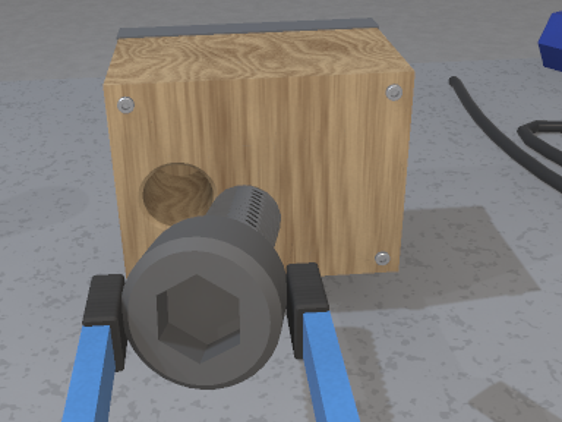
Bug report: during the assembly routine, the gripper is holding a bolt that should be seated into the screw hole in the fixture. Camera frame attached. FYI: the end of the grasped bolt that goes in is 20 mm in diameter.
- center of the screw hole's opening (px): [178, 198]
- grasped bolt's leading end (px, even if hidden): [245, 218]
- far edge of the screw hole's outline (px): [180, 228]
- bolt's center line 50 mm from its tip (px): [213, 287]
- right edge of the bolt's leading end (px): [278, 218]
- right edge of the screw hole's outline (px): [213, 196]
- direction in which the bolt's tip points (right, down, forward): [0.13, -0.24, 0.96]
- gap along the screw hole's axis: 12.2 mm
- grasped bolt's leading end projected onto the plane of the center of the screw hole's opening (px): [242, 197]
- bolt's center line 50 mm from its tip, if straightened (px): [260, 335]
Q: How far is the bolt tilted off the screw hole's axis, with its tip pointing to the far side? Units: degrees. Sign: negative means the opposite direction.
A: +13
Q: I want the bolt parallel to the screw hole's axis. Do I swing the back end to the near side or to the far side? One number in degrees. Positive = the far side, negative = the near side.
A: +13
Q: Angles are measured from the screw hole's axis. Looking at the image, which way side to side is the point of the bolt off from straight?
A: Right
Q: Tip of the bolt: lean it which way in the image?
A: Left
